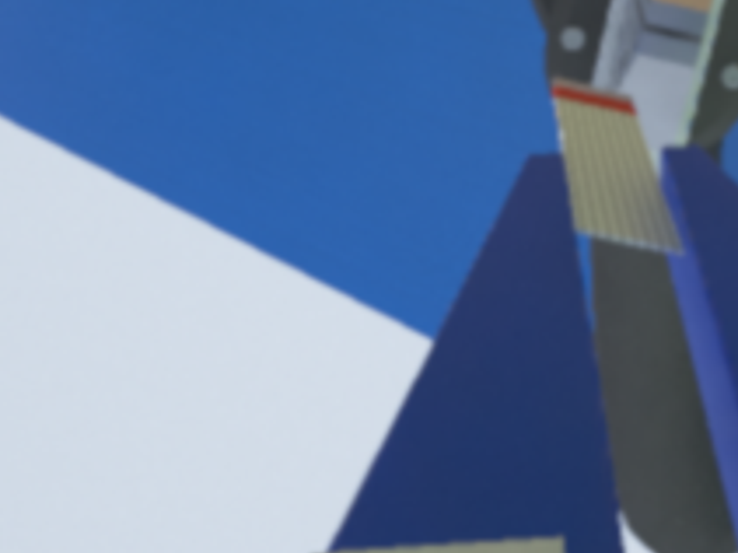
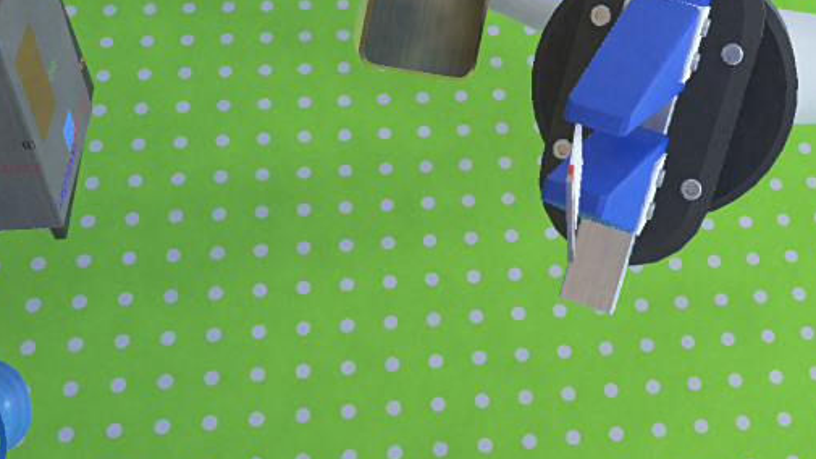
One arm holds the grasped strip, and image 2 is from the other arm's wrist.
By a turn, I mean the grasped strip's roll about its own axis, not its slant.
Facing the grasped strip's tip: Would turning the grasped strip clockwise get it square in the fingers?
Yes
